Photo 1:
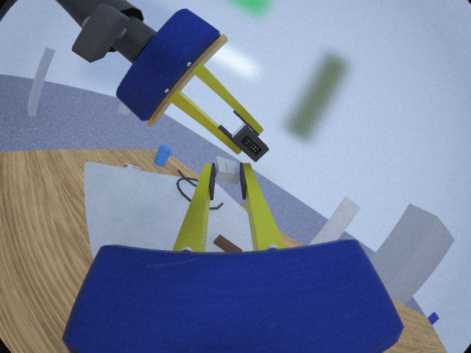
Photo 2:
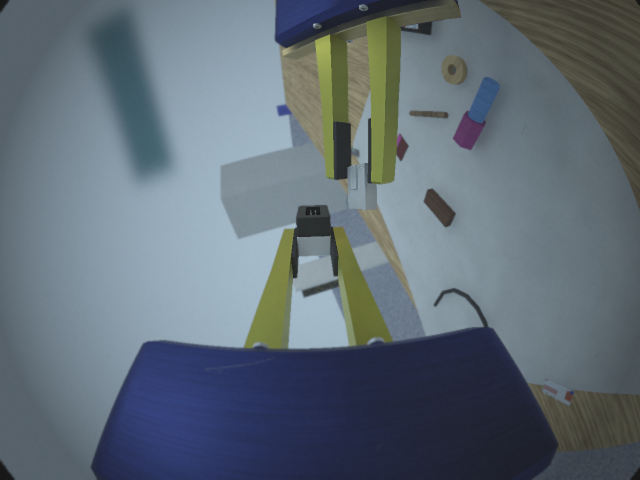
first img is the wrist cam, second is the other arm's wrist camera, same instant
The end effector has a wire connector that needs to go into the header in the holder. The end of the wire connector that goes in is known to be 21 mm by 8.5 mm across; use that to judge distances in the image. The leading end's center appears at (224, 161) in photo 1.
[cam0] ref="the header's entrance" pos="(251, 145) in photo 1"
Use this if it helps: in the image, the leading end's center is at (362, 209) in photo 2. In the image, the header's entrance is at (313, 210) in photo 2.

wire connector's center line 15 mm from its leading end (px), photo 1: (226, 170)
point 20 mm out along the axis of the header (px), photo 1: (254, 153)
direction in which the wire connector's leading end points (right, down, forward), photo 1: [-0.19, -0.58, 0.79]
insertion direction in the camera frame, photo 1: [-0.06, -0.48, 0.87]
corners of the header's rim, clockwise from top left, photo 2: (306, 207), (319, 206), (320, 214), (305, 215)
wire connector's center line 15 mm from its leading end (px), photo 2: (361, 184)
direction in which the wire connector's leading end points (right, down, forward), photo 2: [0.03, 0.99, 0.16]
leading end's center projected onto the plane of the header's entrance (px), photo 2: (362, 212)
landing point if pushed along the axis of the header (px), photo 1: (224, 161)
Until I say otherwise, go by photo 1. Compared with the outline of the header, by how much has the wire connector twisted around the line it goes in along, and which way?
Anticlockwise, 19.0°.
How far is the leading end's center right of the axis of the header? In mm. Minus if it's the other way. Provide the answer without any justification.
-28.5
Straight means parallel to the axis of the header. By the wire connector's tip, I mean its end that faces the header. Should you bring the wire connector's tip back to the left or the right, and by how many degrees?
The right, 6.3°
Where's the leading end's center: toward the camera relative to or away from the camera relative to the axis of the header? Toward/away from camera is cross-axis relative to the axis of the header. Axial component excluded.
away
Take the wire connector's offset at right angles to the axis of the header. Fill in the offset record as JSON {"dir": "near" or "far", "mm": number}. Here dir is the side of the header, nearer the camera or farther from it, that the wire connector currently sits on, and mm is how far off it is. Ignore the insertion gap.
{"dir": "far", "mm": 11.3}
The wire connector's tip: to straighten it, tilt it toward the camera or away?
Away, by 8.6°.
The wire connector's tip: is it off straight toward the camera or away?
Toward, by 8.6°.
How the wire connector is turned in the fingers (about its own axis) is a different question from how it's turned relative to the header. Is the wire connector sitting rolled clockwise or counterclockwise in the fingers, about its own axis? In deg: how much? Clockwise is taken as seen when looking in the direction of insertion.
clockwise, 24.8 deg
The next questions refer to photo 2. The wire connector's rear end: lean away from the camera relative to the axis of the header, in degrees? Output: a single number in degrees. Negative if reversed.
10.6
